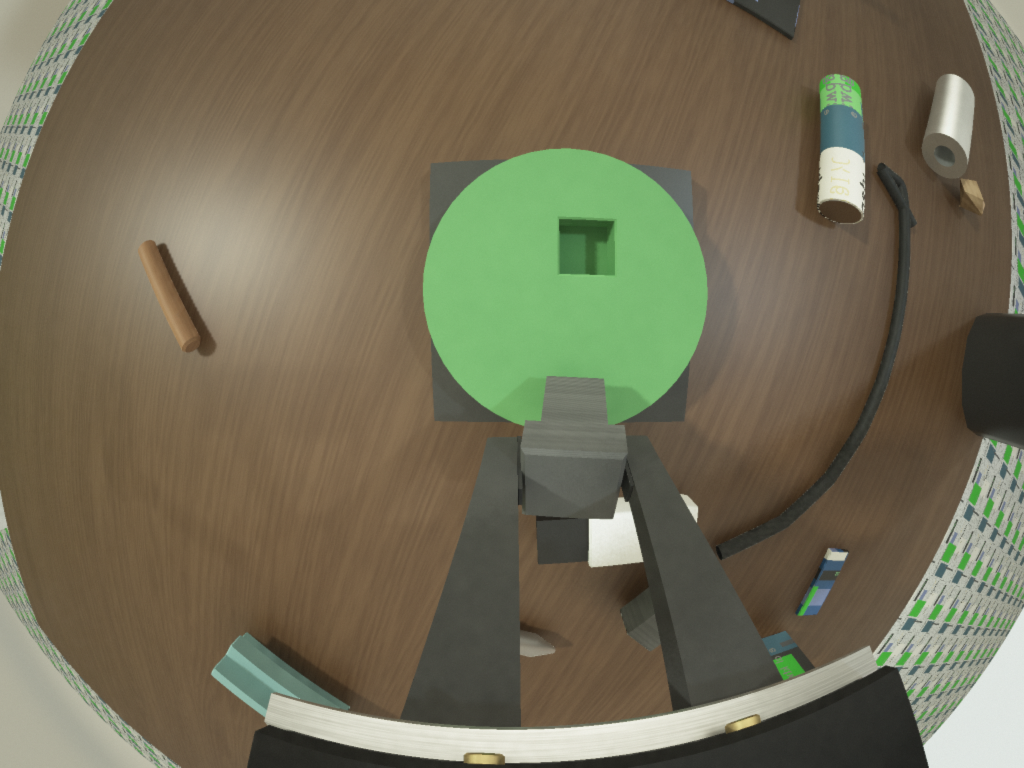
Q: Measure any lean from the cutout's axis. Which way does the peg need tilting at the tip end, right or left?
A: Left
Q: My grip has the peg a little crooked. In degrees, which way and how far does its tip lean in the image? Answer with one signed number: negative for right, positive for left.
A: -6°
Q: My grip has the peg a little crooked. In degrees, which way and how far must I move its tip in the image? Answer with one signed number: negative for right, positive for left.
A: 6°
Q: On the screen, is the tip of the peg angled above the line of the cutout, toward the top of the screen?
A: Yes
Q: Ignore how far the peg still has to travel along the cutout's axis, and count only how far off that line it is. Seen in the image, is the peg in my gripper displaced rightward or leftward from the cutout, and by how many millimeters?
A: Leftward, 3.8 mm
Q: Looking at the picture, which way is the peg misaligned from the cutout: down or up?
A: Down
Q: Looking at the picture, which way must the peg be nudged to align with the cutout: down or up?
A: Up
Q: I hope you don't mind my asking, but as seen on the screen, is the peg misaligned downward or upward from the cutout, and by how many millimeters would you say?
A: Downward, 43.6 mm
